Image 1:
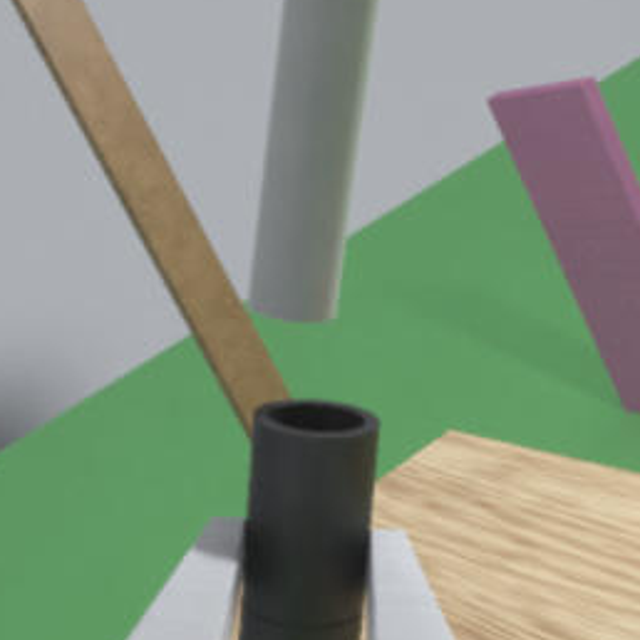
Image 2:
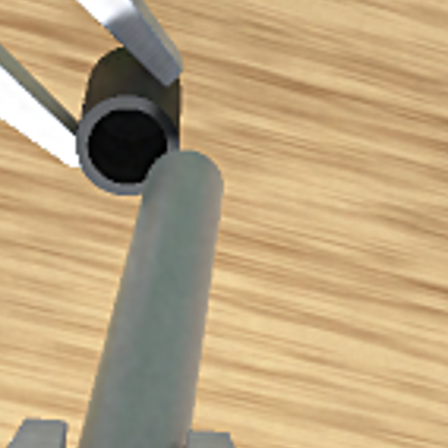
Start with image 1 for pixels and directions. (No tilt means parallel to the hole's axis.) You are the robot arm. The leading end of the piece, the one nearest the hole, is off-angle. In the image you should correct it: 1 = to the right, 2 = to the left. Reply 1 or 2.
1
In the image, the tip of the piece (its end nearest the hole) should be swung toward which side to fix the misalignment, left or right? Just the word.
right
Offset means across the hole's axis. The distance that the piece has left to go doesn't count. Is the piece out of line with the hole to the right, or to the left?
left
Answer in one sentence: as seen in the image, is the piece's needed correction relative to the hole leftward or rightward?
Its needed correction is rightward.
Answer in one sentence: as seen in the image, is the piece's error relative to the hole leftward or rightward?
Its error is leftward.
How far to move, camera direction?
8 mm toward the camera.
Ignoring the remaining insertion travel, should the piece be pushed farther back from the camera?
No.
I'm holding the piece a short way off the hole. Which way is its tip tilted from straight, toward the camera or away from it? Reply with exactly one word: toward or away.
away
